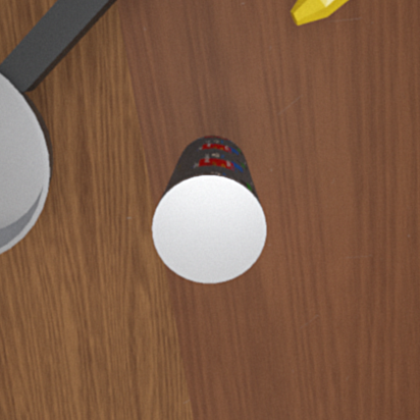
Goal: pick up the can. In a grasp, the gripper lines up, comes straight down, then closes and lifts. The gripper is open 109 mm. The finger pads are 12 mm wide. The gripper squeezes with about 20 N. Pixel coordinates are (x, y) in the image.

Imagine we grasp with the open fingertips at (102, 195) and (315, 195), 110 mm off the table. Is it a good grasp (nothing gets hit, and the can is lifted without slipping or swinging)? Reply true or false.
true
